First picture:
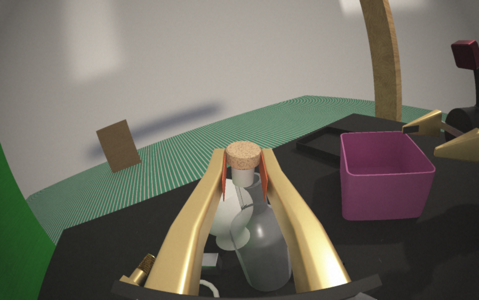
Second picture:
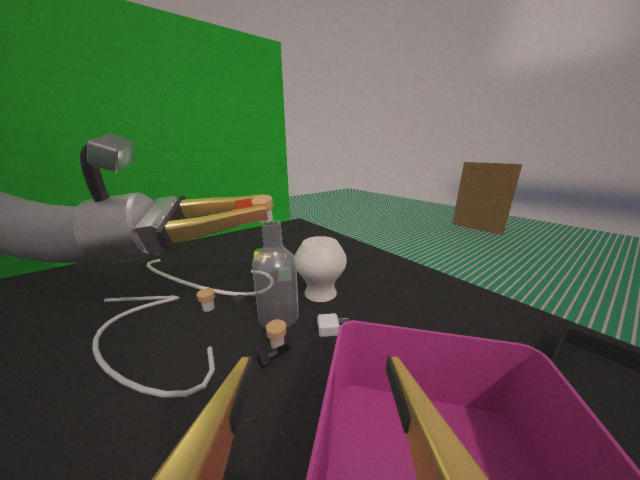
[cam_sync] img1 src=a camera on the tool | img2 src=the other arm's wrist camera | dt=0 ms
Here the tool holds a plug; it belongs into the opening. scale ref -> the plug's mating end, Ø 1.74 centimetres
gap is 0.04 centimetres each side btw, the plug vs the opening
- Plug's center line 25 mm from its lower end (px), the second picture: (262,201)
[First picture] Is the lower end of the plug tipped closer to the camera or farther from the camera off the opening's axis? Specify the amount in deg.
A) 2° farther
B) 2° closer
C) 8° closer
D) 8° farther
D
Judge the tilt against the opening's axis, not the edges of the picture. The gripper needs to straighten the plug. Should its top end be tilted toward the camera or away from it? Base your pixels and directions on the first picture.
away
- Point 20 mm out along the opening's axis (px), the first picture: (243,157)
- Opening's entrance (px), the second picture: (271,222)
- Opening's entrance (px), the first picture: (248,179)
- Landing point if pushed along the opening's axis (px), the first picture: (243,184)
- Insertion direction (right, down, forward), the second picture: [0.01, 0.94, 0.35]
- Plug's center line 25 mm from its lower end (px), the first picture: (243,152)
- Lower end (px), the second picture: (266,219)
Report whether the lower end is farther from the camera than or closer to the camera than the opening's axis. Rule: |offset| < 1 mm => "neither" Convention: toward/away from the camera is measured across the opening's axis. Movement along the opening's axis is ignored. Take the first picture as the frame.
Closer
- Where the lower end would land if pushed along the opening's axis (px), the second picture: (266,222)
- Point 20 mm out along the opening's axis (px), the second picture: (269,207)
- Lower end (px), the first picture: (242,180)
